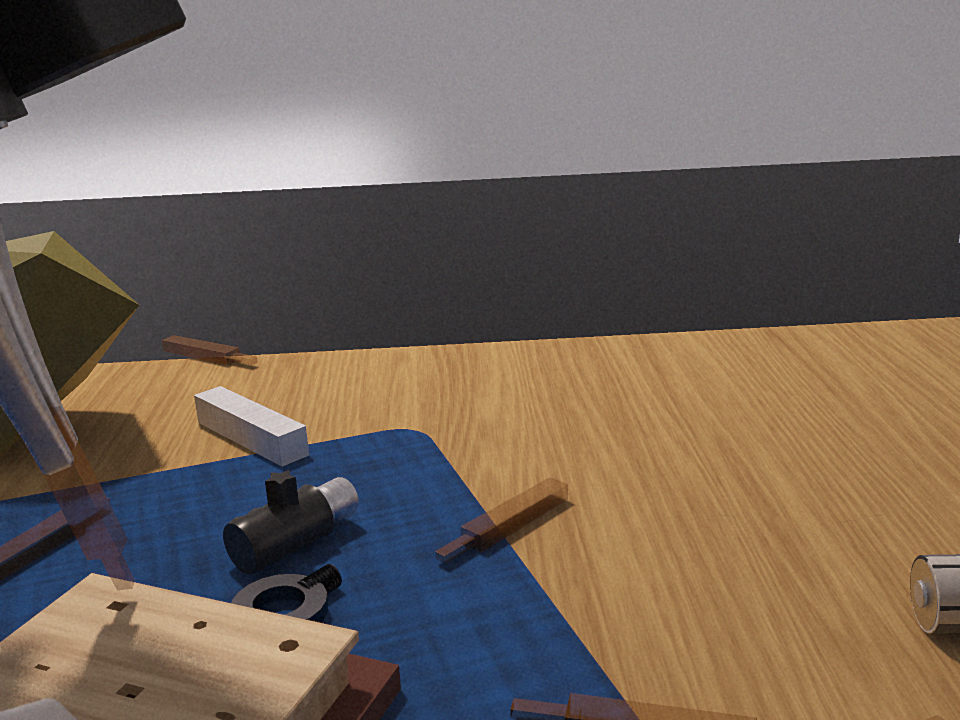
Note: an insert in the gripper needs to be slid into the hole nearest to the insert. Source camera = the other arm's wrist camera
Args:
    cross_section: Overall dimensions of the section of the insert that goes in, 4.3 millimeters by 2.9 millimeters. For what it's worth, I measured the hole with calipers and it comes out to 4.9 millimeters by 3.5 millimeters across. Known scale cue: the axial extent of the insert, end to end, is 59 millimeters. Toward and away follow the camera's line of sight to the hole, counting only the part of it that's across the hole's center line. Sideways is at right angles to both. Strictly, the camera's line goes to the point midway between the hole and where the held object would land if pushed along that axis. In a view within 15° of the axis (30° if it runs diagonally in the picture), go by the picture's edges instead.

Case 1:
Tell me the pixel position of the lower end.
(126, 585)
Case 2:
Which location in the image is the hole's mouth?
(117, 606)
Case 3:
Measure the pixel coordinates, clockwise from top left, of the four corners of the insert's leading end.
(120, 582), (135, 580), (132, 589), (117, 590)
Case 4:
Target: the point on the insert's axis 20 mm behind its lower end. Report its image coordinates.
(99, 532)
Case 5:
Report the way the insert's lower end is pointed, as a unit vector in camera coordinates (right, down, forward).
[0.15, 0.80, 0.58]
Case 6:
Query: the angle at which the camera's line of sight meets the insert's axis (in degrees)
49
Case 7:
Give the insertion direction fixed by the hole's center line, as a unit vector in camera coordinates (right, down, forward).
[0.04, 0.93, 0.36]
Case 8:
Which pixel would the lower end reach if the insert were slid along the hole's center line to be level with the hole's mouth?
(128, 598)
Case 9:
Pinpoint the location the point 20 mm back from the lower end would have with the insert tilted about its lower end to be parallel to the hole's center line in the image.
(113, 520)
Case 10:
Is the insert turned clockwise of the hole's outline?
No.
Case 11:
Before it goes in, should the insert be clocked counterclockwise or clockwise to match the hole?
clockwise
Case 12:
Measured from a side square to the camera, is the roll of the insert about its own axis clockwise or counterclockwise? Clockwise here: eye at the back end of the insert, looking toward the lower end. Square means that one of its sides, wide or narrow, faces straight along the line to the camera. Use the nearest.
Clockwise
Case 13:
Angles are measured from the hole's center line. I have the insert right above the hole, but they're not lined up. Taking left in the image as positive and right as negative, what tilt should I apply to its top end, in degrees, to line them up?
-11°
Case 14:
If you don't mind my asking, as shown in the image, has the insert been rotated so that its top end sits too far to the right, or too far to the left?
Its top end sits 11° too far to the left.
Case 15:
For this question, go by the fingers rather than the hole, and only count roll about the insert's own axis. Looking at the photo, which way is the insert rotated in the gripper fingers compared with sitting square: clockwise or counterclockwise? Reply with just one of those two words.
clockwise
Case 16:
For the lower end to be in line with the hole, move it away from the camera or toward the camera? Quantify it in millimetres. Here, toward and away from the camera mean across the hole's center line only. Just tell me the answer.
2 mm toward
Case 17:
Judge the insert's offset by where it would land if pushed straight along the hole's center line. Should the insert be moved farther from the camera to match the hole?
No
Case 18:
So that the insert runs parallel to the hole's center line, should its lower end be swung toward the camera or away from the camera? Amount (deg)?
11° toward
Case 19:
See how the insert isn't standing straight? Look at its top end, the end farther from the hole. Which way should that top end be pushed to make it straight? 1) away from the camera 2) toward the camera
1
